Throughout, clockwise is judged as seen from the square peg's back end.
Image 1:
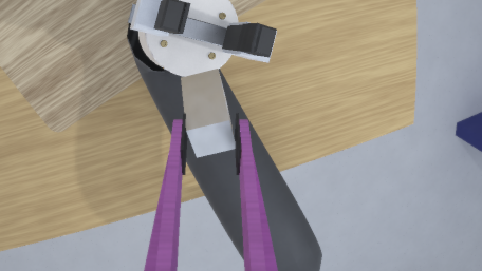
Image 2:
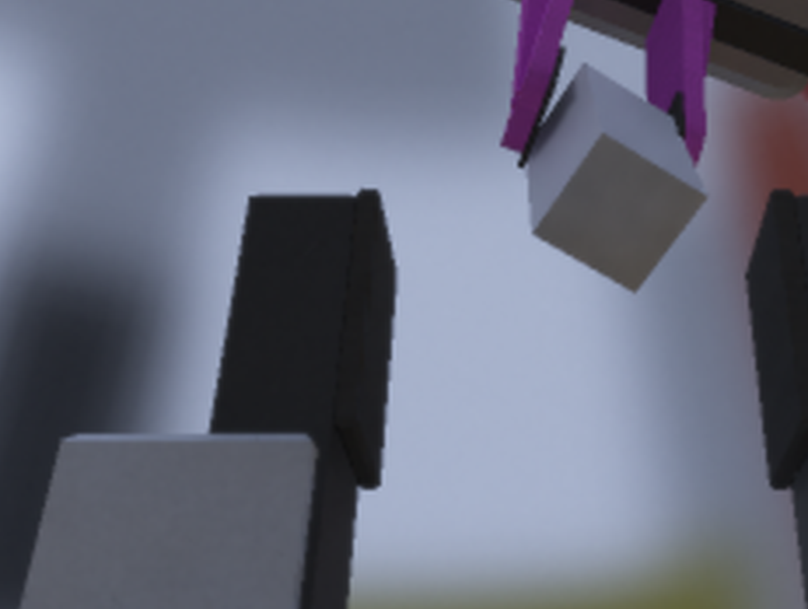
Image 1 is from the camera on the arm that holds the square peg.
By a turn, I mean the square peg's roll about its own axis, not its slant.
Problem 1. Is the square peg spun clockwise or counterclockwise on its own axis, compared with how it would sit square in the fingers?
Counterclockwise
